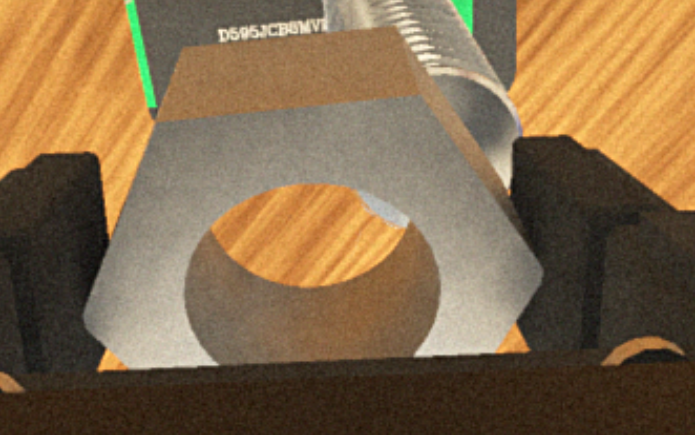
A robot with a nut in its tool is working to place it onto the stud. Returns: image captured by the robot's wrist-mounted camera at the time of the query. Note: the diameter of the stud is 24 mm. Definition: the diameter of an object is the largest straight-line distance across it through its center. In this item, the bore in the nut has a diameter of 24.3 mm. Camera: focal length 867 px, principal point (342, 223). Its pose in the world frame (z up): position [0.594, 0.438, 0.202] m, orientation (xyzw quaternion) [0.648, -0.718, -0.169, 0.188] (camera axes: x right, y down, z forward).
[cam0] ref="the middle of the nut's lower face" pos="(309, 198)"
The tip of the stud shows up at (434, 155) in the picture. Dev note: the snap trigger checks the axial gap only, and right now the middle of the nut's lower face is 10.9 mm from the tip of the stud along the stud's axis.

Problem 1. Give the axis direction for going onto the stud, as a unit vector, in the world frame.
[0.00, 0.00, -1.00]
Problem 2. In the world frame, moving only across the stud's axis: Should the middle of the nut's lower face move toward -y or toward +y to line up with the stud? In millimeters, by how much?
16 mm -y
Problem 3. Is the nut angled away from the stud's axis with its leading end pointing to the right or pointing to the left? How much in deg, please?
0°
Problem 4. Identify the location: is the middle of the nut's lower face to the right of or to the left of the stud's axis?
left
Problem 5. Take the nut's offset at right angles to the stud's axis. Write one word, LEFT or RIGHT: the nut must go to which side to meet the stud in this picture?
RIGHT
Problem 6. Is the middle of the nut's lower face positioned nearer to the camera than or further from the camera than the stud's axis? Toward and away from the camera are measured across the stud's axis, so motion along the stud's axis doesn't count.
nearer
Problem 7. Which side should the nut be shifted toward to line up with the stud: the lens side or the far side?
the far side
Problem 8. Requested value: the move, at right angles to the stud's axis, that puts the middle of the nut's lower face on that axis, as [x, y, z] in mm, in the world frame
[-1.5, -16.0, 0.0]
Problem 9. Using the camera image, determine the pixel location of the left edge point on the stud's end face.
(350, 172)
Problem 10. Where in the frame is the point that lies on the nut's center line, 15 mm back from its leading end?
(312, 267)
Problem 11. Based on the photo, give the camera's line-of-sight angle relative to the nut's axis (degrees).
28
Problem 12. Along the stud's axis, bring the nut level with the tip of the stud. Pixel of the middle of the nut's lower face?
(307, 158)
